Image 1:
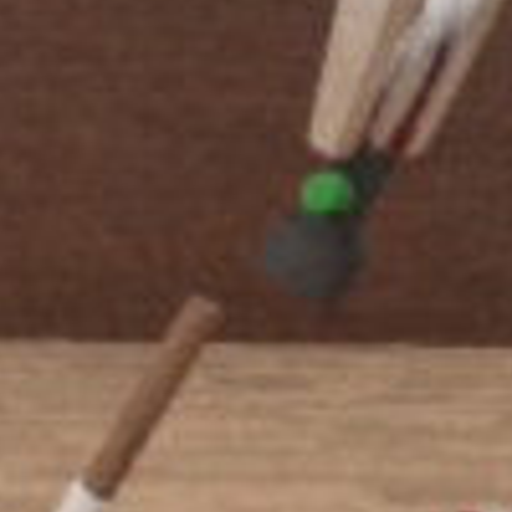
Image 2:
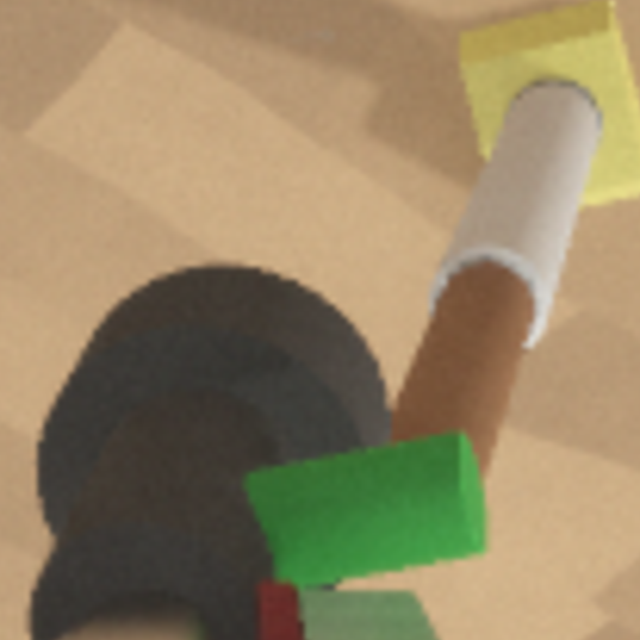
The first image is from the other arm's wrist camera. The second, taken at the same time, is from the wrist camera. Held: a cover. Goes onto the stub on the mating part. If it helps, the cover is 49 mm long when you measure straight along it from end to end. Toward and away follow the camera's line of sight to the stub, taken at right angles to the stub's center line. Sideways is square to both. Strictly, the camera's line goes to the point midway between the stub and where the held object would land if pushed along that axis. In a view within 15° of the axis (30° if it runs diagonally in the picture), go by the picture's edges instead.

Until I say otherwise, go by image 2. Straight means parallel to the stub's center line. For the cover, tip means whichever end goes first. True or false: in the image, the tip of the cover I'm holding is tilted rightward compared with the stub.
False
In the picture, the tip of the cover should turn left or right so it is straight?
right
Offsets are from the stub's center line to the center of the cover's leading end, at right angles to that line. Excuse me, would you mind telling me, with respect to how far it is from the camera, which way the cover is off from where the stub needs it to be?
Too near the camera
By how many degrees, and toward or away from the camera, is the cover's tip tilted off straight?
4 degrees, toward the camera.
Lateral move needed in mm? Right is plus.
11.4 mm
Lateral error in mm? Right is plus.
-11.4 mm
